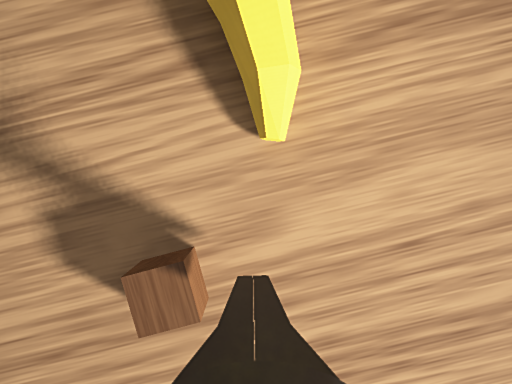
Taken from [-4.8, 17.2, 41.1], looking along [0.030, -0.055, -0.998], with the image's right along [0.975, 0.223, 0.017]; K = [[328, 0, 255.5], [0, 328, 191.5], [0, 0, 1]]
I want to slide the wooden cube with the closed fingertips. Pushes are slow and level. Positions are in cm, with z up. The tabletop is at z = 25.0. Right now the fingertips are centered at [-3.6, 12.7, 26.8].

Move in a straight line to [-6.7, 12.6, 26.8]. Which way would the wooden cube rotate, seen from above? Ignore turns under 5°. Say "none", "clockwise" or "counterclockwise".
counterclockwise
